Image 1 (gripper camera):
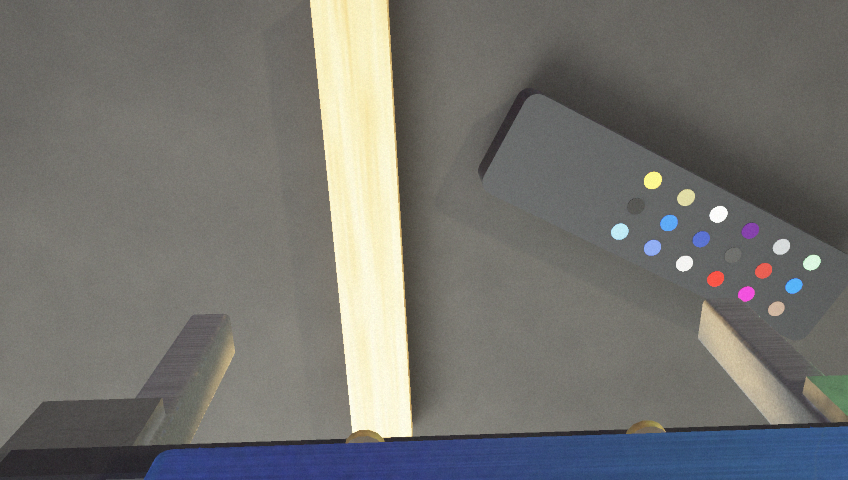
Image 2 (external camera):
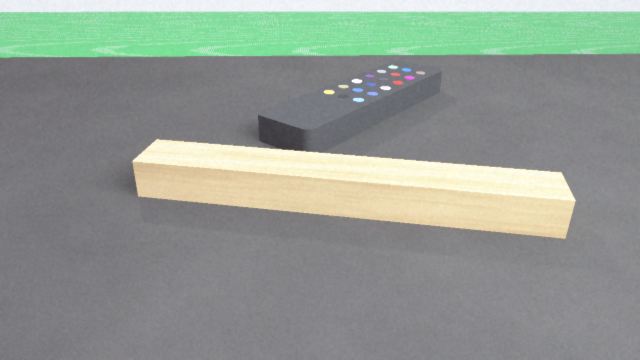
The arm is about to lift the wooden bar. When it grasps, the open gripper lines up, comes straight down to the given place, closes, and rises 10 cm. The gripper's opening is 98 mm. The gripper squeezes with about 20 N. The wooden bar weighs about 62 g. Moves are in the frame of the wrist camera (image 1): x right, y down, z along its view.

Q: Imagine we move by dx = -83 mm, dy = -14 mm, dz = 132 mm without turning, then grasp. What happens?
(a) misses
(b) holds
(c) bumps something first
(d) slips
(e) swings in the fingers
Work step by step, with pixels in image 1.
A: Open fingertips: (128, 252) and (363, 245)
Their height above the table: 10 mm
Way in: a finger hits the wooden bar at (366, 263).
Answer: c
